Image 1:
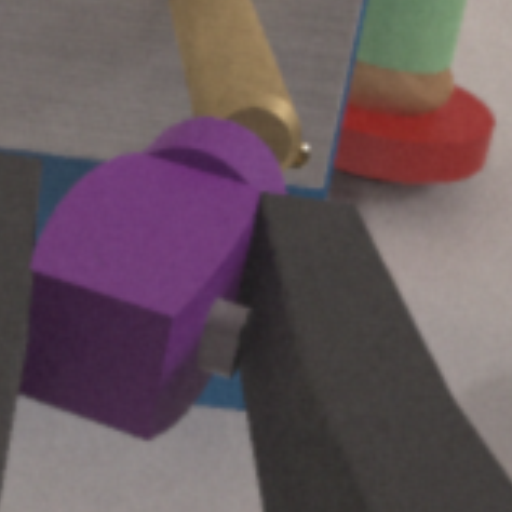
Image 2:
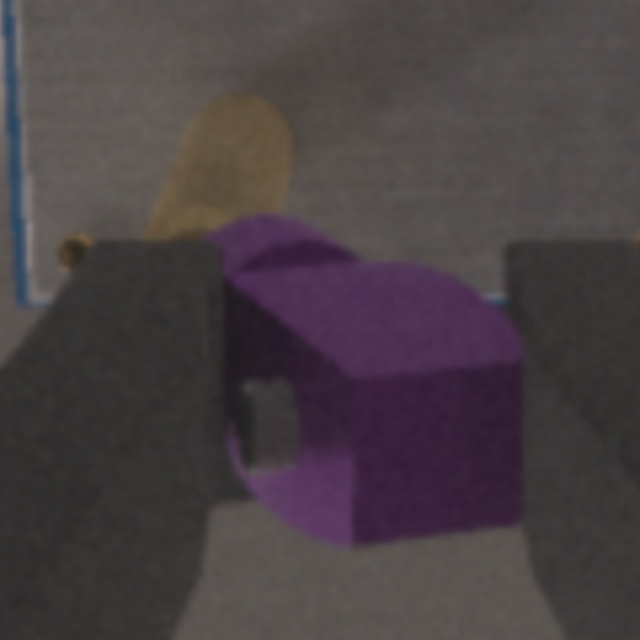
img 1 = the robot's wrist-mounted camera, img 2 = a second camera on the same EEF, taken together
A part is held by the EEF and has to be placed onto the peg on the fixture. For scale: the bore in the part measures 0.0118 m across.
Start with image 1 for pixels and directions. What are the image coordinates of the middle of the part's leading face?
(212, 187)
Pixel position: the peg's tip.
(252, 143)
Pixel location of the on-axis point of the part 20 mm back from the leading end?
(153, 268)
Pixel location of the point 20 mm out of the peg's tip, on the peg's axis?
(278, 226)
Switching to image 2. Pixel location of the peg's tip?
(201, 277)
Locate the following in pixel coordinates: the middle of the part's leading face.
(260, 309)
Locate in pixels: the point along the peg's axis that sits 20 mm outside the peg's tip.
(180, 347)
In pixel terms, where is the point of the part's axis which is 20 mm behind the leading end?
(349, 380)
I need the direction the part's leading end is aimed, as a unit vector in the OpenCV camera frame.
[-0.35, -0.25, 0.90]
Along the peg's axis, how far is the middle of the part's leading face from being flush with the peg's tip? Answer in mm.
12 mm
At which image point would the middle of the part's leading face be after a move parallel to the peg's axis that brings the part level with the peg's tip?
(267, 270)
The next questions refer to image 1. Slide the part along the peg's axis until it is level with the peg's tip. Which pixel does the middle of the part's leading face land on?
(202, 141)
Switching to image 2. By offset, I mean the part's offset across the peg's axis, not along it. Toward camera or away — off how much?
2 mm toward the camera.
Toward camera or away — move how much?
2 mm away from the camera.
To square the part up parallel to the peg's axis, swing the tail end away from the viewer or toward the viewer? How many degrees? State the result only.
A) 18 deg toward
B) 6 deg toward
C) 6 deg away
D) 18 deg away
C
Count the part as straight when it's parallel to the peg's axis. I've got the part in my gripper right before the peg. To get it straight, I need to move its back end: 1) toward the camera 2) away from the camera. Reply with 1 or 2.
2
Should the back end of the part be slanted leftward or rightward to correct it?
It should be slanted leftward.
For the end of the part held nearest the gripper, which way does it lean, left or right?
right
